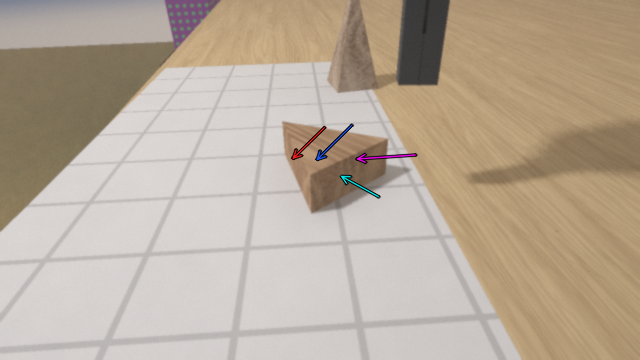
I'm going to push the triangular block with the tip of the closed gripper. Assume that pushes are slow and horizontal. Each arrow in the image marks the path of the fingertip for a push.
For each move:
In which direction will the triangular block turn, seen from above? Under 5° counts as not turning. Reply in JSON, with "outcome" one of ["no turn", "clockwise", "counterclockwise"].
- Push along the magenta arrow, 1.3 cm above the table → {"outcome": "no turn"}
